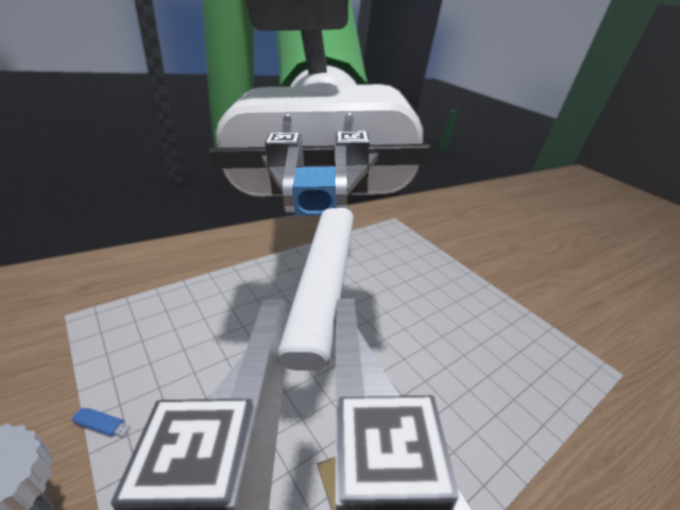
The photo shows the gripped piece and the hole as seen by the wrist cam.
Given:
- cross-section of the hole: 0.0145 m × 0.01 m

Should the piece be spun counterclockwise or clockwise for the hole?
Clockwise

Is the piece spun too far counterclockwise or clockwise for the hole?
Counterclockwise

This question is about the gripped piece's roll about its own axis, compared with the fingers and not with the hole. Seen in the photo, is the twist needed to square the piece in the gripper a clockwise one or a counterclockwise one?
It's a clockwise twist.

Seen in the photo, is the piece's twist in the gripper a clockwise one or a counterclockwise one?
It's a counterclockwise twist.

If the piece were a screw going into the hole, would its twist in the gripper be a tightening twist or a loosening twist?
It would be a loosening twist of 7 degrees.

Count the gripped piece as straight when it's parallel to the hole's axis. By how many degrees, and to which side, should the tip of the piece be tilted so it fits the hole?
7° to the left

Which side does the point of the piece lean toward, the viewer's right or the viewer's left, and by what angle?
The viewer's right, 7°

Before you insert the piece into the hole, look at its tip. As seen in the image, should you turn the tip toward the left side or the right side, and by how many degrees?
The left side, 7 degrees

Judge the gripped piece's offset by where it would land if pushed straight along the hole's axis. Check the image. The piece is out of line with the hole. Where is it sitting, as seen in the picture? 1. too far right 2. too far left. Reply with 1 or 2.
1
